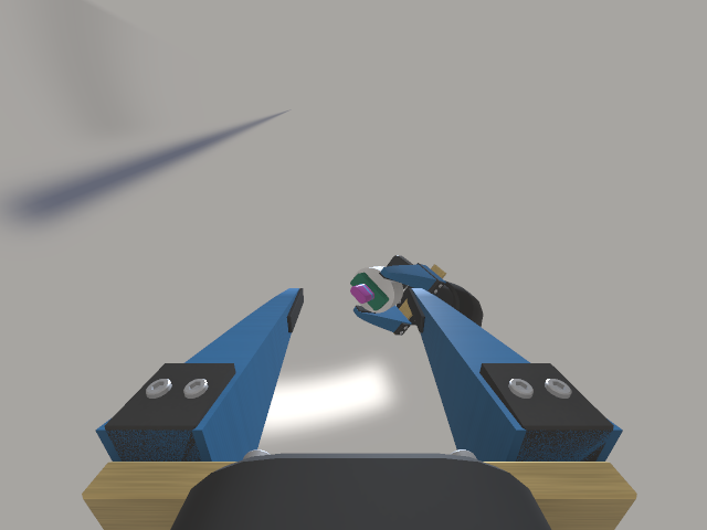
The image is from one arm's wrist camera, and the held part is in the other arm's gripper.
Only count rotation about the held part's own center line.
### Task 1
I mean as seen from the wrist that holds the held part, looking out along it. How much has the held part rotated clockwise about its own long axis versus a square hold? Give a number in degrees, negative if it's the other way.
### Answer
-6.8
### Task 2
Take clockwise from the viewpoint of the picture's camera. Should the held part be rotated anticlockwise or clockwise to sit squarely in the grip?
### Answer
anticlockwise
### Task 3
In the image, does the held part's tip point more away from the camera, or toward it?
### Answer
toward
